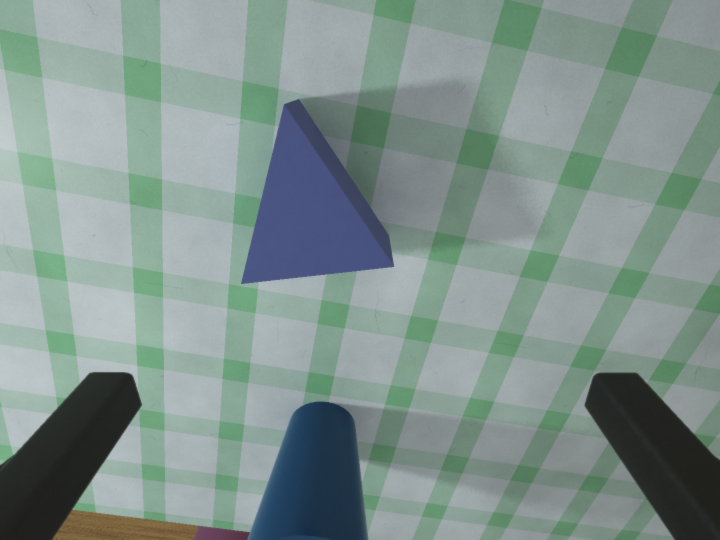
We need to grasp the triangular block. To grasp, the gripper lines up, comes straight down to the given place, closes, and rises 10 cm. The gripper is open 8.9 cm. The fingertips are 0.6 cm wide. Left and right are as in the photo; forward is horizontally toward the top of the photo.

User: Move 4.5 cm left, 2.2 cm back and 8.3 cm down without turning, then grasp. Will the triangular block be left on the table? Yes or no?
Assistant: Yes

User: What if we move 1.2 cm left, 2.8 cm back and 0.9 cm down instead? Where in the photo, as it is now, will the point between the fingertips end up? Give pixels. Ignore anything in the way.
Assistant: [314, 451]

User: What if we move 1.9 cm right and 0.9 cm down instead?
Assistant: [448, 361]

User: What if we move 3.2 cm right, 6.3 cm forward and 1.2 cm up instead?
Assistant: [666, 2]

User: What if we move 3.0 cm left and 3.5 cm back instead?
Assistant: [234, 504]

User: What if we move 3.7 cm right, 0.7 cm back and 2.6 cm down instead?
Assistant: [502, 341]

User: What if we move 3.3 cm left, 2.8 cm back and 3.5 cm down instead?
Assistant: [254, 381]

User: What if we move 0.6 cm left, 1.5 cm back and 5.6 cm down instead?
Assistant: [344, 309]
